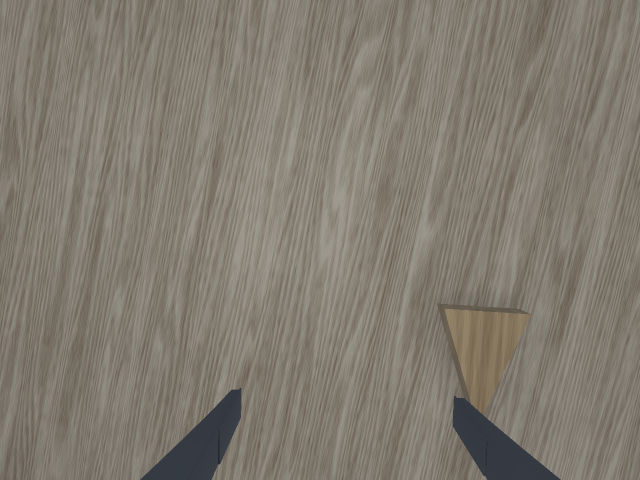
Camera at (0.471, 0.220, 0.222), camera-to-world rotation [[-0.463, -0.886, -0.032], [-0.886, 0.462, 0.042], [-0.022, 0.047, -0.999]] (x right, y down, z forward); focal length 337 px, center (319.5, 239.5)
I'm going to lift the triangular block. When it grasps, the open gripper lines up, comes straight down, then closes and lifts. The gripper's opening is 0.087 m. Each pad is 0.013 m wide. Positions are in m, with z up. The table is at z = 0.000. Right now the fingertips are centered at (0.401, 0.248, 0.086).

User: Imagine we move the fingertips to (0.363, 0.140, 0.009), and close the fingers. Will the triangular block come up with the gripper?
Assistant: No.
